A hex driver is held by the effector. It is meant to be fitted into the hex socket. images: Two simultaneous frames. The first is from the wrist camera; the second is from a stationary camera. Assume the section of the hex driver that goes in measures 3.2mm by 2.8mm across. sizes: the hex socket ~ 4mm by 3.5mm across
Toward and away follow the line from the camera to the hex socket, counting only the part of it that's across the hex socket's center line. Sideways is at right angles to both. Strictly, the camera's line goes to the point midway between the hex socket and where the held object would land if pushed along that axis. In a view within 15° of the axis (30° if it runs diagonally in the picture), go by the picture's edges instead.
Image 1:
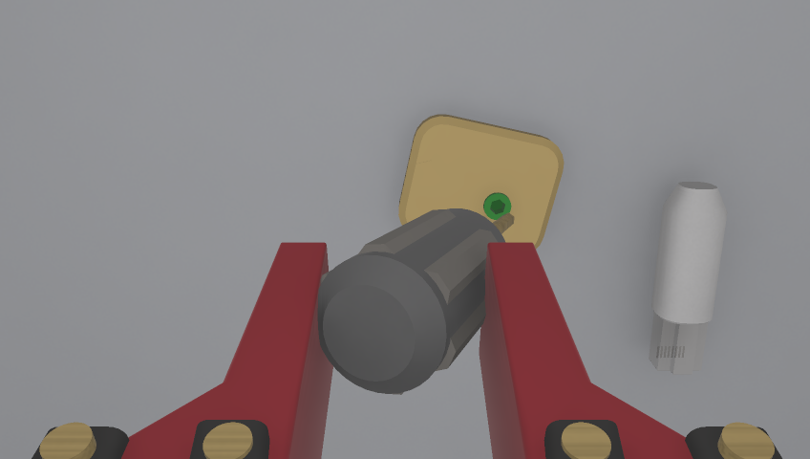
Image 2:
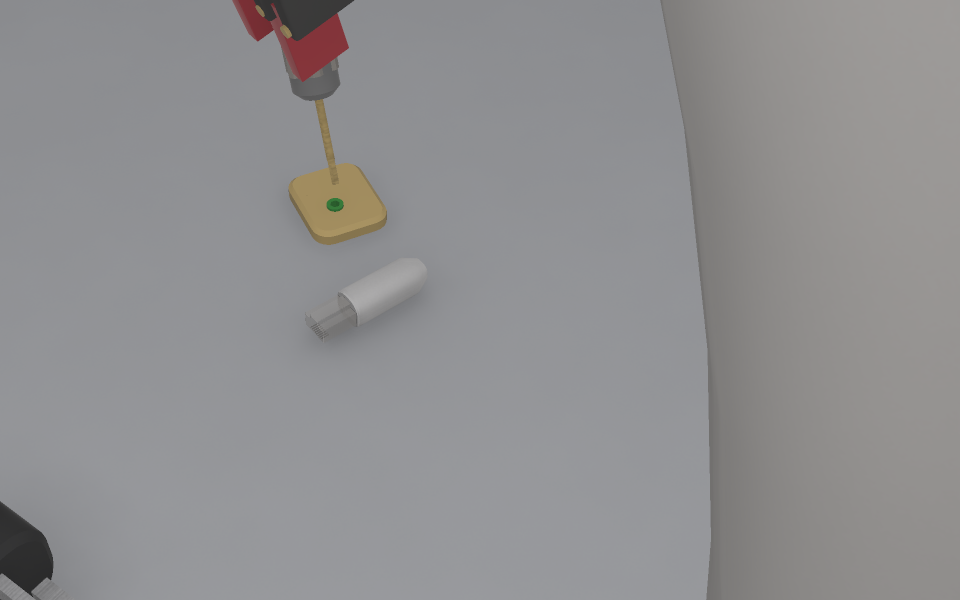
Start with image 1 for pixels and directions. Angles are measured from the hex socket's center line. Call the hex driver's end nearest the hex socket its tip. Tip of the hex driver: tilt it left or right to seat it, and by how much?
Left by 16°
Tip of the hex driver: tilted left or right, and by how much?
Right by 16°
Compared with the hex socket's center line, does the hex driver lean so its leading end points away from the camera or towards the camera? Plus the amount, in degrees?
15 deg away
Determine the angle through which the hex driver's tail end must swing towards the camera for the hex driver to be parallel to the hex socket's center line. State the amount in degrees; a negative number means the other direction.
-15
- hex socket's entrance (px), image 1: (497, 206)
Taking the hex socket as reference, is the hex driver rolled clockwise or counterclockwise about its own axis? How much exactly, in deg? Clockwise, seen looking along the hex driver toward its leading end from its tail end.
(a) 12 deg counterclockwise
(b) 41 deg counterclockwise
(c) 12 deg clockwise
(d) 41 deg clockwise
a
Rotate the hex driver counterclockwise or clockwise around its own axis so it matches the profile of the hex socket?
clockwise
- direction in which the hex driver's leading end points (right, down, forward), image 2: [0.14, 0.87, 0.47]
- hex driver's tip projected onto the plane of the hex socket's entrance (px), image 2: (336, 204)
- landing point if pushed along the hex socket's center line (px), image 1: (501, 206)
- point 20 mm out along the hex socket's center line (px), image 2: (333, 166)
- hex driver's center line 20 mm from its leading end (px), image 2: (326, 135)
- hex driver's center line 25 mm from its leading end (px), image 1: (480, 242)
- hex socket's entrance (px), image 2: (335, 203)
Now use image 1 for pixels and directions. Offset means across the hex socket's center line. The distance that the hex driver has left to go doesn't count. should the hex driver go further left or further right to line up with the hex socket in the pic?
further left
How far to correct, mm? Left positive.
0.9 mm
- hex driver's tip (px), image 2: (335, 183)
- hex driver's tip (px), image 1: (508, 219)
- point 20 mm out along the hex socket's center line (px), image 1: (509, 230)
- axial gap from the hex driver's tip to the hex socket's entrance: 11.9 mm
